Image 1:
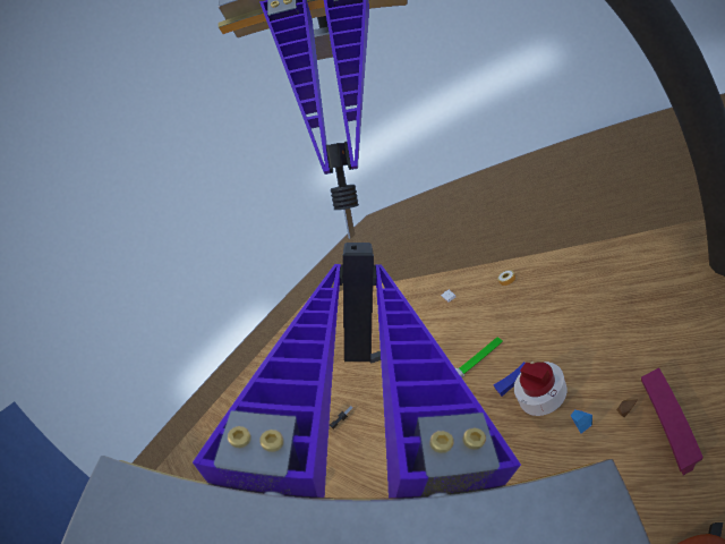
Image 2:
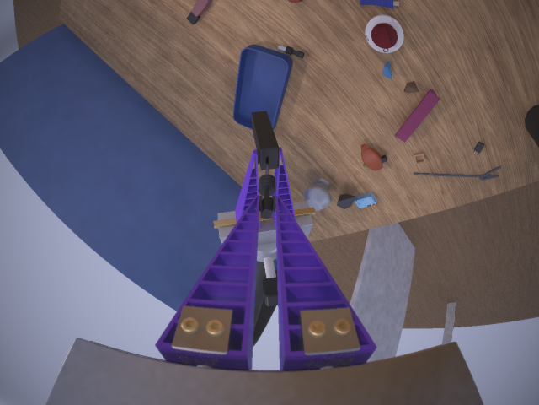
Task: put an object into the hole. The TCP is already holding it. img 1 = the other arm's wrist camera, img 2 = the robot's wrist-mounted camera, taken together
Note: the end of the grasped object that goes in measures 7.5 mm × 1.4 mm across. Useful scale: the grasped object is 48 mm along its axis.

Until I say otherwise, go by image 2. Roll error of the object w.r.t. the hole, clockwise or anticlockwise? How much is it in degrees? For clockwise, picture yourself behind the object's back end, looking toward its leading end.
Can't tell exactly from this view: probably between 25.0° clockwise and 10.0° anticlockwise. I'd look again from closer, or from another side.
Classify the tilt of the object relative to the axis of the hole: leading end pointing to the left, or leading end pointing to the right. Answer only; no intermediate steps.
right
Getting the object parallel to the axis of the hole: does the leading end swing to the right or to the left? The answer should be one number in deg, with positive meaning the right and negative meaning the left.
-10.0
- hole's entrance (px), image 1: (353, 247)
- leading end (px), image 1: (351, 237)
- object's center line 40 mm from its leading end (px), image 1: (337, 158)
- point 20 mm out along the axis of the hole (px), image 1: (354, 209)
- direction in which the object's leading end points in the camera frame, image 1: [0.16, 0.93, 0.33]
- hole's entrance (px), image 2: (267, 160)
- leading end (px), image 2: (267, 167)
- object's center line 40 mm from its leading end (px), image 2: (266, 205)
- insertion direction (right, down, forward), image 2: [-0.17, -0.76, 0.63]
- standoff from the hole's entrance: 5.9 mm
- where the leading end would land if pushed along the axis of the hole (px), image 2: (266, 162)
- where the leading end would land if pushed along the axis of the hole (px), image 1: (351, 248)
